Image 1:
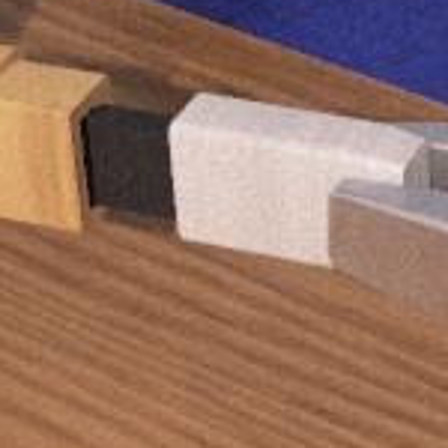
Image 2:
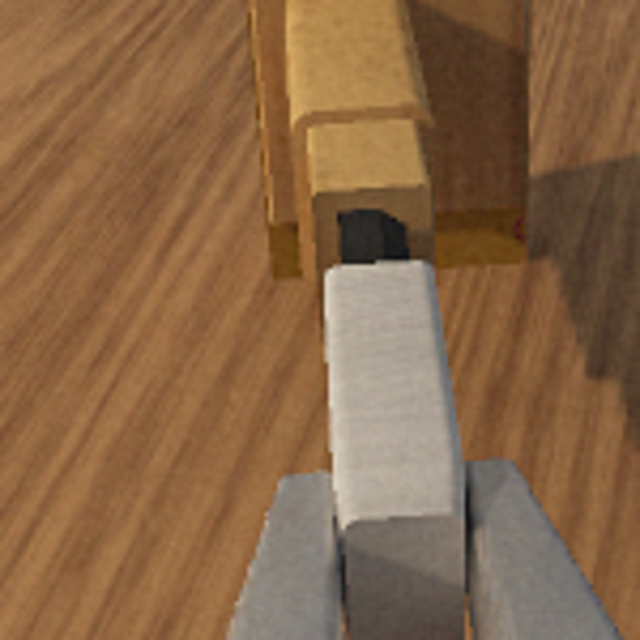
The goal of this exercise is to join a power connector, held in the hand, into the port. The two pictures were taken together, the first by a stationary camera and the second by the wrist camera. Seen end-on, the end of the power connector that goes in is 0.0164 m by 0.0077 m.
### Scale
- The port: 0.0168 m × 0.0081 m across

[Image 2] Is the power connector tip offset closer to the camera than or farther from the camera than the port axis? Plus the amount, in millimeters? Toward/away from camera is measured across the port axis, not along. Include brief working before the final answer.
Image 2: tip at [374, 266], port at [374, 268]
Image 1: tip at [102, 149], port at [96, 154]
Let g be the gap along the axis, d the offset away from image 2's camera, and s the offset to the right in image 2
s ≈ 0.0 mm
In image 2 it looks -0.3 mm out along the axis: 0.56 g + 0.83 d = -0.3
In image 1 it looks 0.8 mm out along the axis: 0.9 g + 0.27 d + 0.35 s = 0.8
Solving: g = 1.3 mm, d = -1.2 mm
Final answer: closer, 1.2 mm

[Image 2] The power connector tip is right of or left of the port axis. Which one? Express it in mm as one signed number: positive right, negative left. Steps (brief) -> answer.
Tip at [374, 266], port at [374, 268]
Gap along the axis ≈ 1.3 mm
Pushed straight in, it lands at [373, 260]
Its miss has a component of 0.3 px left
Scale that way ≈ 8.33 px/mm
Offset = 0.3 / 8.33 = 0.0 mm
Final answer: 0.0
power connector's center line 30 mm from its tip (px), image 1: [273, 181]
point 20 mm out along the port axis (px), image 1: [209, 174]
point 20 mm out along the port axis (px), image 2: [387, 369]
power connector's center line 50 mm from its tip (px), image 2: [403, 563]
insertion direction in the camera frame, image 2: [-0.05, -0.64, 0.77]
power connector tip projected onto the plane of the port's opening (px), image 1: [95, 148]

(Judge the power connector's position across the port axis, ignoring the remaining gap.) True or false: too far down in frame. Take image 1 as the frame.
False

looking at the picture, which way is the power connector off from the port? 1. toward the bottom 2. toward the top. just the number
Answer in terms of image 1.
2
